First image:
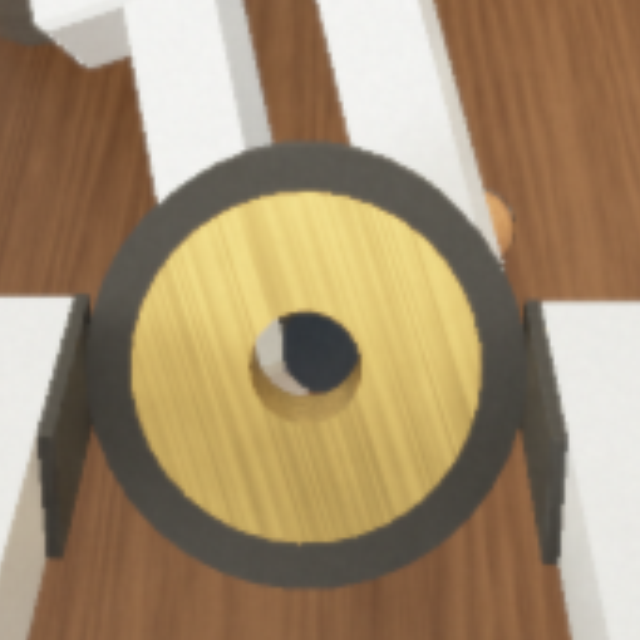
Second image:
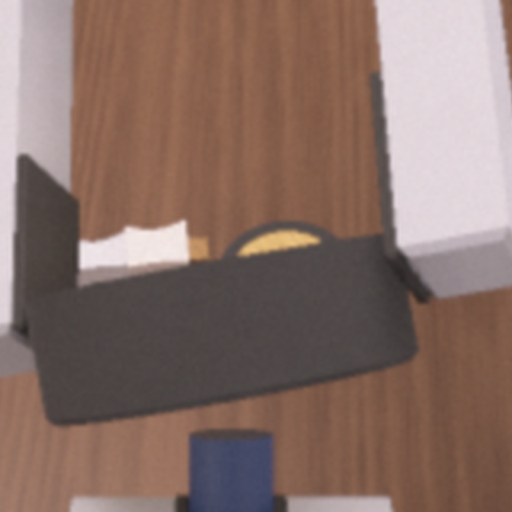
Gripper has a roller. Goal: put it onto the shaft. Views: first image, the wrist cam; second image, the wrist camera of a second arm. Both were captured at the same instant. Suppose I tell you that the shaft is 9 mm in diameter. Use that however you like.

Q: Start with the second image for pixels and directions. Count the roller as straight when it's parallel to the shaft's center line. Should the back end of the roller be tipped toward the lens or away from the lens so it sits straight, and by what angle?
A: Toward the lens, 4°
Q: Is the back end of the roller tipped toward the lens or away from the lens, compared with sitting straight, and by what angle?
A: Away from the lens, 4°
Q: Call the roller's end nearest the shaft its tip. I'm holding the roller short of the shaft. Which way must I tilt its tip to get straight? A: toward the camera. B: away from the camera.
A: B
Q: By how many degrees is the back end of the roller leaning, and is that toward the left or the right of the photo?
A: 10°, toward the left.
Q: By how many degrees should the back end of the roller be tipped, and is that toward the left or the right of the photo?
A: 10°, toward the right.
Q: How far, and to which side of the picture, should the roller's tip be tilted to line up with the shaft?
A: 10° to the left
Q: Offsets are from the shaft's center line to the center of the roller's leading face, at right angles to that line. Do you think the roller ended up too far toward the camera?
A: Yes
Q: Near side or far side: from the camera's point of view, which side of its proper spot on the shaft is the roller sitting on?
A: Near side
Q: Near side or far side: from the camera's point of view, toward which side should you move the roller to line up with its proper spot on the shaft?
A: Far side
